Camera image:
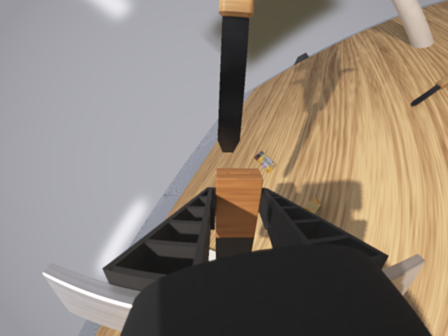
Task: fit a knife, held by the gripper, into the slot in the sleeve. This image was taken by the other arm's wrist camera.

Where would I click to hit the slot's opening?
(238, 173)

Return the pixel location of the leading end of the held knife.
(227, 152)

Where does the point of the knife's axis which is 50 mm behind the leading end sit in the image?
(233, 64)

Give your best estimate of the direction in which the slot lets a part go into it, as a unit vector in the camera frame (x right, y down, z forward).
[-0.02, 0.92, 0.40]

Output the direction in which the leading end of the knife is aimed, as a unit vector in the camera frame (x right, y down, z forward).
[-0.04, 0.82, 0.57]

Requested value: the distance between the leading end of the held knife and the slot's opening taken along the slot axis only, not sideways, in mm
12 mm

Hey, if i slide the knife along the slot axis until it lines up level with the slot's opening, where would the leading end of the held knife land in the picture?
(227, 171)

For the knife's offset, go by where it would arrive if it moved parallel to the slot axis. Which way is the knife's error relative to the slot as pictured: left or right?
Left

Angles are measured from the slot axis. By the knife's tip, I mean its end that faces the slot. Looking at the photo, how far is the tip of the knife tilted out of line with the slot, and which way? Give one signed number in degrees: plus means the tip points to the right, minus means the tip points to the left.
-2°

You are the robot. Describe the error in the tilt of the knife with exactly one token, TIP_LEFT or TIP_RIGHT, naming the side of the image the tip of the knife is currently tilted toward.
TIP_LEFT

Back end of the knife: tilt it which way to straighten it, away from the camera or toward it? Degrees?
Away from the camera, 11°
